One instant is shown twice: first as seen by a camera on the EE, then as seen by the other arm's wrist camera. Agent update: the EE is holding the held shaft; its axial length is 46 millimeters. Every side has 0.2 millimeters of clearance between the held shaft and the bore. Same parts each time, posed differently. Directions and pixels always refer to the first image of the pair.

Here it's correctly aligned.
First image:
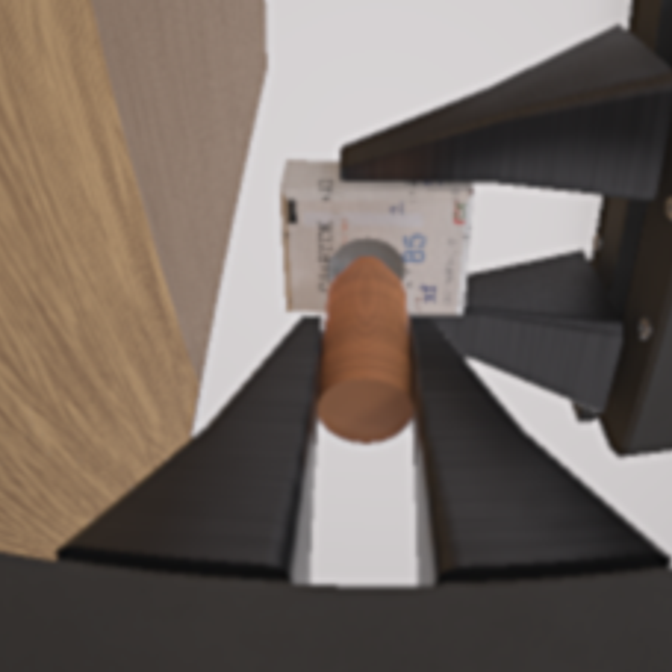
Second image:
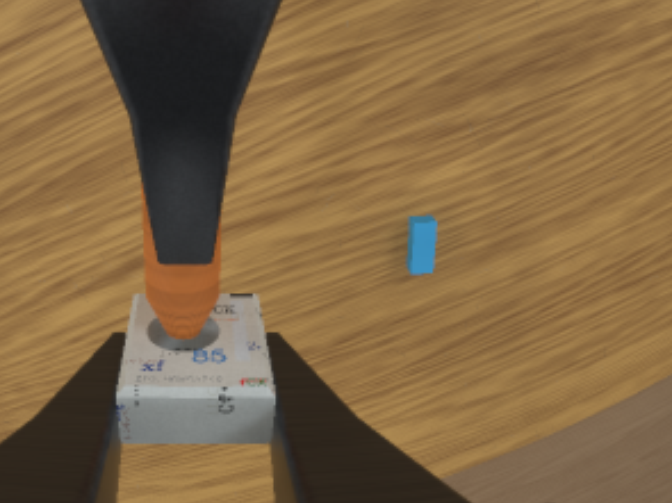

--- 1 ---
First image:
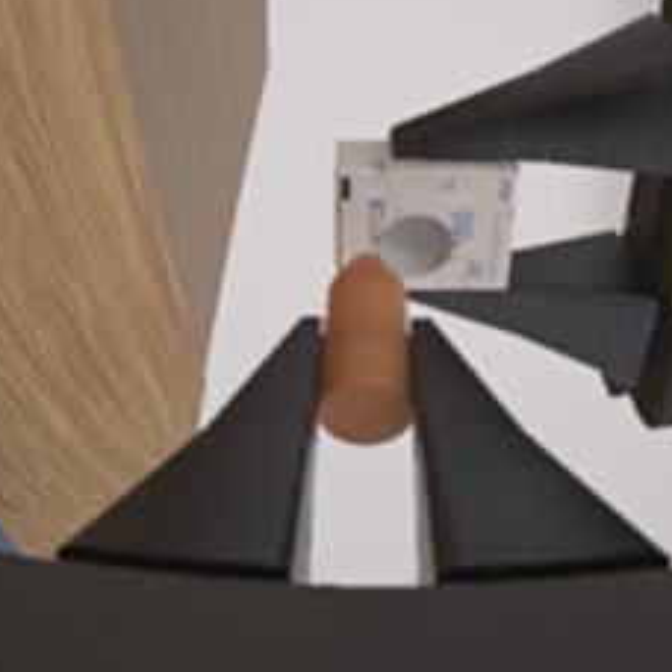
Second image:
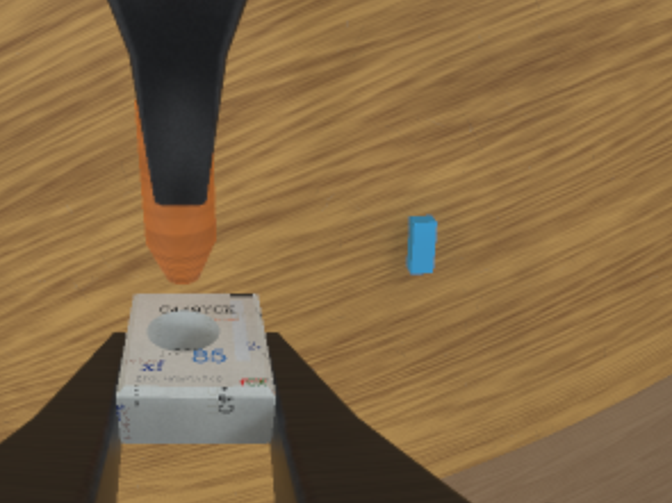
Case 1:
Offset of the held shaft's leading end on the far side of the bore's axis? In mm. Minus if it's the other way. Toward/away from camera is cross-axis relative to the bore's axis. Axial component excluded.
-1

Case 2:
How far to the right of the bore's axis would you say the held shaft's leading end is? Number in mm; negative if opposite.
-12

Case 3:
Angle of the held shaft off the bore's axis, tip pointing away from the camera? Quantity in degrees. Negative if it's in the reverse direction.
-2.5

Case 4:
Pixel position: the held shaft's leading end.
(367, 266)

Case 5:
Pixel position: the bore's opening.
(416, 246)

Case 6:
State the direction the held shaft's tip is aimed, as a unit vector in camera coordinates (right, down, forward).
[-0.01, -0.49, 0.87]

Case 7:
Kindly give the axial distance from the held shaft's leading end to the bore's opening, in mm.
9

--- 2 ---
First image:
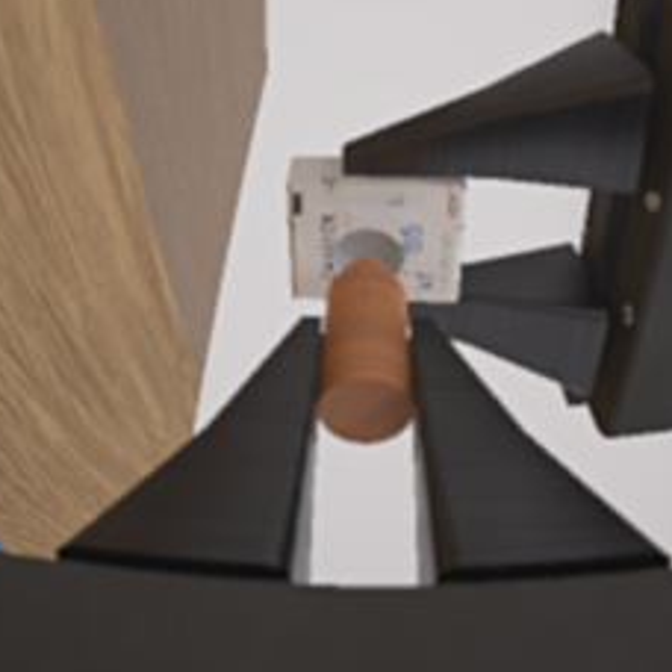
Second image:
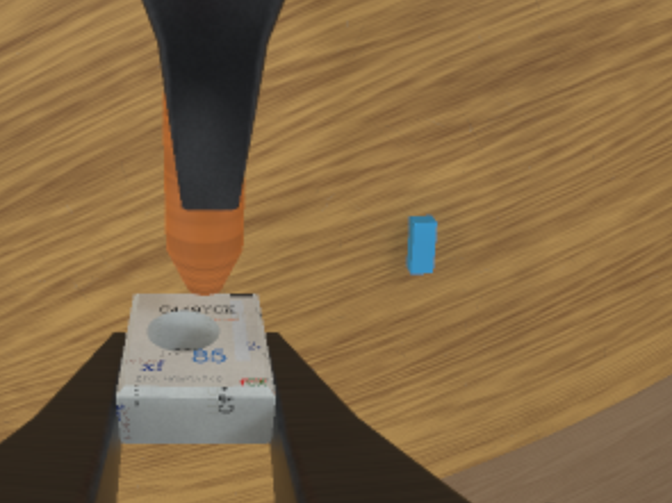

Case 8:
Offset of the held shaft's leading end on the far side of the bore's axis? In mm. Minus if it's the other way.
-5

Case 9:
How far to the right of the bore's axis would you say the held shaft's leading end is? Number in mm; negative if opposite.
0

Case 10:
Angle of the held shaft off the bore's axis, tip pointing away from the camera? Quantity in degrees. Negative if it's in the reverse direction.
-0.3

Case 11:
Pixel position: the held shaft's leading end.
(366, 270)

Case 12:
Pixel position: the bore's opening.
(367, 259)

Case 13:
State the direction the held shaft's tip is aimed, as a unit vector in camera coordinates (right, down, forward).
[-0.01, -0.45, 0.89]

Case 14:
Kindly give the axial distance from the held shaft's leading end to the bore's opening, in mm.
12

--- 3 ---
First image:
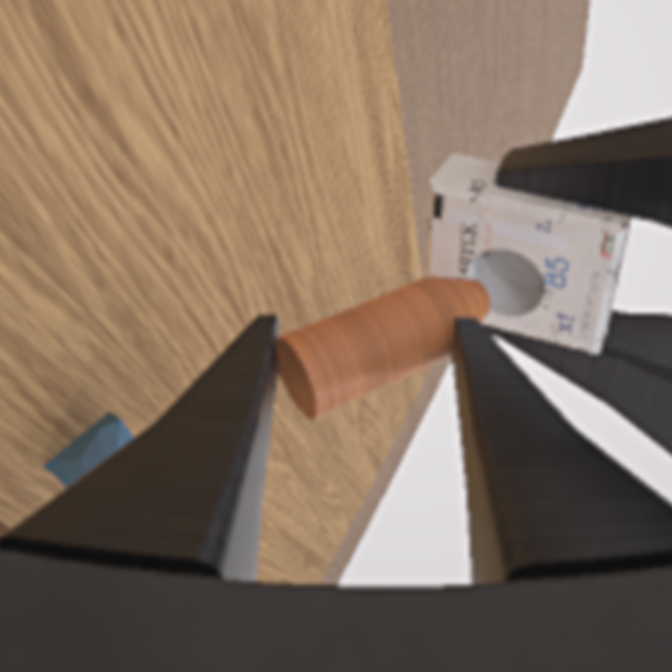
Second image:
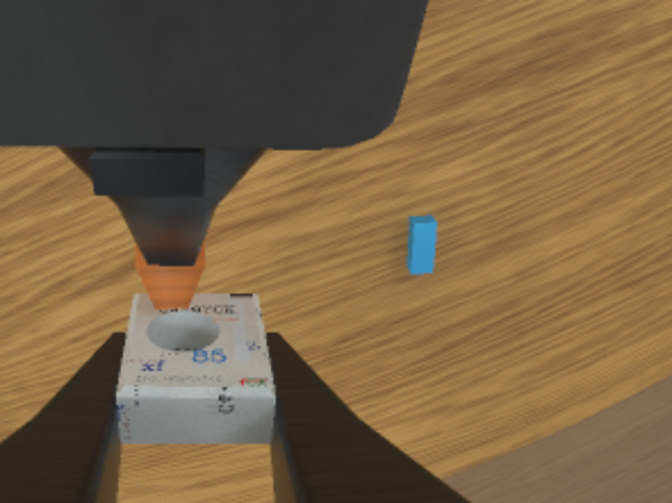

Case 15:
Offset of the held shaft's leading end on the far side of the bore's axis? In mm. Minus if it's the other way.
4

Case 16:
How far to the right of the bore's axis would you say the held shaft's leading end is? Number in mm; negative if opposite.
-4

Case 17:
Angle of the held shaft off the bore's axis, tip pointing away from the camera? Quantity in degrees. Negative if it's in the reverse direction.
-12.0

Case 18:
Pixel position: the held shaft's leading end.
(478, 296)

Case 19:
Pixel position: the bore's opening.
(505, 283)

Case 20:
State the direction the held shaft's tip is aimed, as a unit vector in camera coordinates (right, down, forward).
[0.83, -0.27, 0.48]

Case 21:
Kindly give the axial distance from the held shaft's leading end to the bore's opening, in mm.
3
